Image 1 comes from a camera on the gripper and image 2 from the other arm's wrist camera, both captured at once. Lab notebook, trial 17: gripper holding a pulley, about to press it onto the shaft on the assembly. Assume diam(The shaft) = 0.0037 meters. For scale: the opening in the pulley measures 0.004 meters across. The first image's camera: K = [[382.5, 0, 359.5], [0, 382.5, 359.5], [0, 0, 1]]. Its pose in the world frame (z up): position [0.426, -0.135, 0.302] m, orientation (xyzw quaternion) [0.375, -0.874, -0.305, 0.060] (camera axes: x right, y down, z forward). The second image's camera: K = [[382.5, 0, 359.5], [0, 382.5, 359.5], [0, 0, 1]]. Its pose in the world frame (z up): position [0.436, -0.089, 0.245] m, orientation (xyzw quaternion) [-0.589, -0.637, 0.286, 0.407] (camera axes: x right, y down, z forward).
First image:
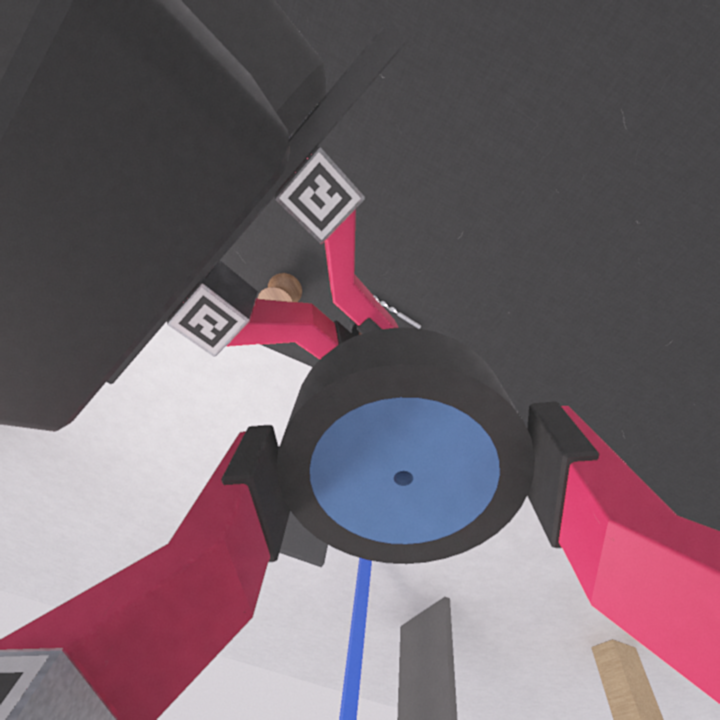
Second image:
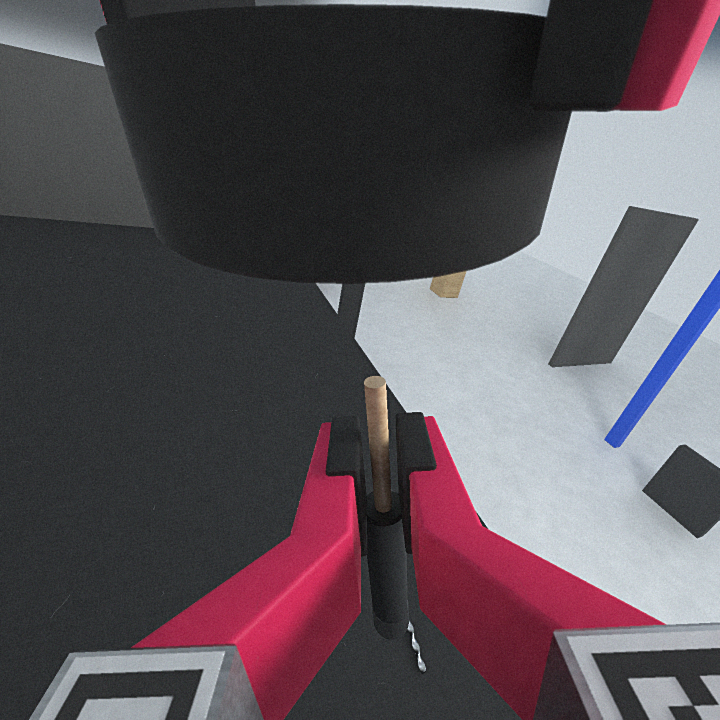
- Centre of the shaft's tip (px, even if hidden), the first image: [370, 369]
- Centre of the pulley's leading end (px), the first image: [398, 424]
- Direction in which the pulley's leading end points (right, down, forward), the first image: [0.04, -0.43, 0.90]
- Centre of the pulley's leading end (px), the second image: [350, 214]
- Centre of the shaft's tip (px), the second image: [374, 381]
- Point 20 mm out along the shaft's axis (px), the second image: [366, 266]
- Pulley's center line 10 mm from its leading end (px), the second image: [348, 133]
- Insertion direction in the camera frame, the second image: [0.08, 0.85, 0.52]
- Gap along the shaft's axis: 26 mm
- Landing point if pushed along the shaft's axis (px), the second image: [363, 367]
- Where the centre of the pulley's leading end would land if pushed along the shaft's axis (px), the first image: [385, 375]
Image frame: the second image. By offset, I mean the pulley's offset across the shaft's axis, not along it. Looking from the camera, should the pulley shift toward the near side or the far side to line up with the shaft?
Near side
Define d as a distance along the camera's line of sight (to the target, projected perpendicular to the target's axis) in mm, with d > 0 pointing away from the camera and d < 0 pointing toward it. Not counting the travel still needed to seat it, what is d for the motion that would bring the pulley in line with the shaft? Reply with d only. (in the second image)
-5
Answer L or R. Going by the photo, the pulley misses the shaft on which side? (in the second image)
L
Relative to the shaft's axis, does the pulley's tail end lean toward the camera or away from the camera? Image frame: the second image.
Toward
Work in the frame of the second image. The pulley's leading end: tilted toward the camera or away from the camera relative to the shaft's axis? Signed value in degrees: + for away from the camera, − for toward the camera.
+4
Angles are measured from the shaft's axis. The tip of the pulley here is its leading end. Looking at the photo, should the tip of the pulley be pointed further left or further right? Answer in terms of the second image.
It should be pointed further right.
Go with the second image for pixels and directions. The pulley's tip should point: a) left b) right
b
